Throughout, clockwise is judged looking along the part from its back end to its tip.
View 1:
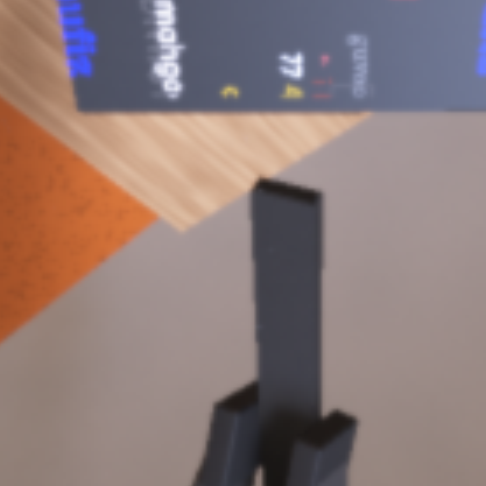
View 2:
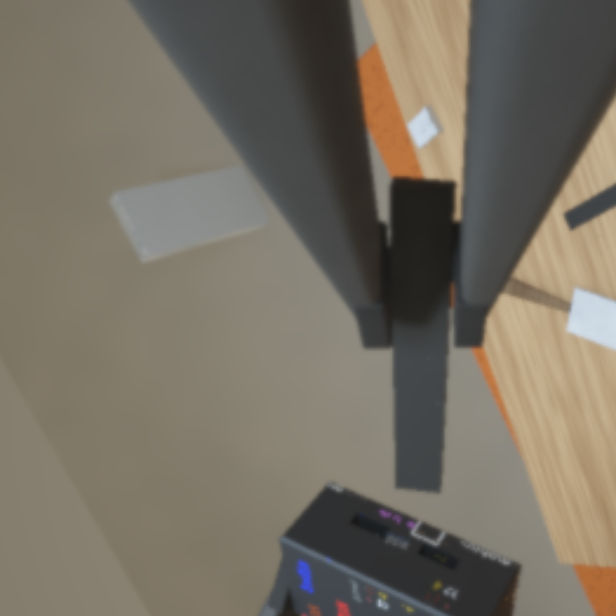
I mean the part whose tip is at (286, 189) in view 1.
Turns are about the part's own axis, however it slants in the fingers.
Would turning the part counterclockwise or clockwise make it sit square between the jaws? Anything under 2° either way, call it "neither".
Counterclockwise
